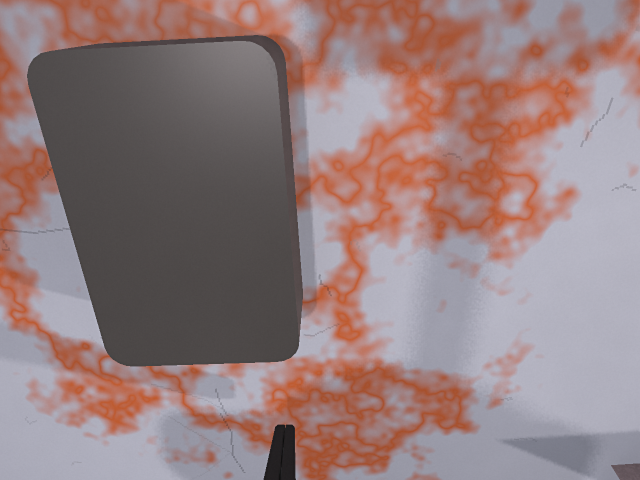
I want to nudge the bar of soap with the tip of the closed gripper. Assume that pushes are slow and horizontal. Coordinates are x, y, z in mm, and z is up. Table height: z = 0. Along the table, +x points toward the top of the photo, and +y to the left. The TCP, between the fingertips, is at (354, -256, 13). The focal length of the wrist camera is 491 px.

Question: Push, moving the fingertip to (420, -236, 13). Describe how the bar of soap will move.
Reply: It slides along with almost no turn.
